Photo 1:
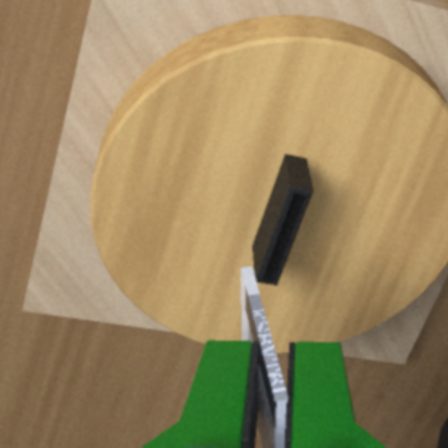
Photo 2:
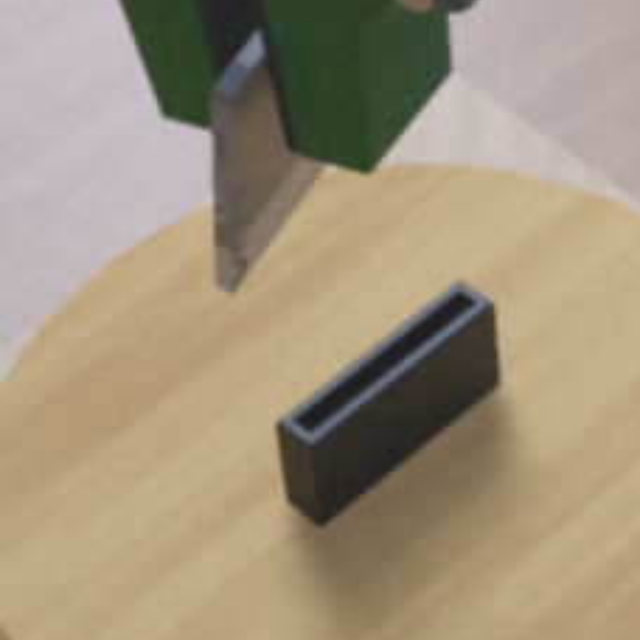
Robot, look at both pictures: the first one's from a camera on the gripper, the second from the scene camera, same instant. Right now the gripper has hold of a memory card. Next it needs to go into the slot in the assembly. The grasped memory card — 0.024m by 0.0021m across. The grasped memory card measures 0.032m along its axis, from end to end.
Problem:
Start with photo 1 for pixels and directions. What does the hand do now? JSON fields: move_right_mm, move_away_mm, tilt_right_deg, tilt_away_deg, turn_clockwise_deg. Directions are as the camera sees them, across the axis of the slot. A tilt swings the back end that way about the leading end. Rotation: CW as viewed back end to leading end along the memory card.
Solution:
{"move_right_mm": 9.3, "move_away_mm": -0.8, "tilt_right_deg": -7, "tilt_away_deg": -3, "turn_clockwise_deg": 16}

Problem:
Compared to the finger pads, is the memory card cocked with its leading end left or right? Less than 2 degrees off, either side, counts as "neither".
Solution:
Left
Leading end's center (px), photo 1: [246, 311]
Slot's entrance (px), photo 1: [283, 238]
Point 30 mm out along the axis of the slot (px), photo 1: [297, 335]
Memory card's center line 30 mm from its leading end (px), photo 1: [277, 438]
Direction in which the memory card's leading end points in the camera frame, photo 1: [-0.28, -0.50, 0.82]
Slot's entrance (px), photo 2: [386, 360]
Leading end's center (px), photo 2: [284, 209]
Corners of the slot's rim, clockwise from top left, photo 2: [291, 420], [459, 289], [478, 302], [310, 434]
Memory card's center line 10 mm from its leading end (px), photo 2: [284, 149]
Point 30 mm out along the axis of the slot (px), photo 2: [364, 167]
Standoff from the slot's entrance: 21 mm
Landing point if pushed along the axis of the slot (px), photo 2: [302, 340]
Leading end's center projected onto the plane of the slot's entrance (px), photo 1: [242, 246]

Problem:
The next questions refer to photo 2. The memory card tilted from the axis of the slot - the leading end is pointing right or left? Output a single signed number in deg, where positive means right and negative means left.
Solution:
-5

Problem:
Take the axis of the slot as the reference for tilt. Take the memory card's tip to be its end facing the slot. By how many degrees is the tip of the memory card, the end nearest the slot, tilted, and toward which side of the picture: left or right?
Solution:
5° to the left
